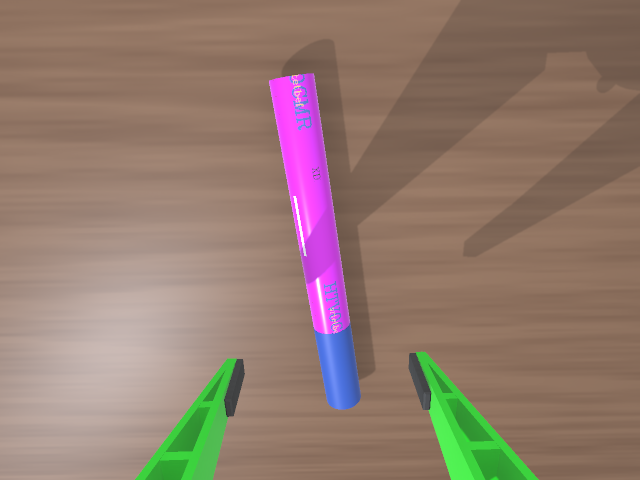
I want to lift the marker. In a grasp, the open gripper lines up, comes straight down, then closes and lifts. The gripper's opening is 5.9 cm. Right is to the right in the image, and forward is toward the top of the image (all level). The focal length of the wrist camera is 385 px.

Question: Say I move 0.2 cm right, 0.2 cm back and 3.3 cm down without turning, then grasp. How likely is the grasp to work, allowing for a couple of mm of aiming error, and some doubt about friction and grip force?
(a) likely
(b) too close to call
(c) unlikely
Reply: a
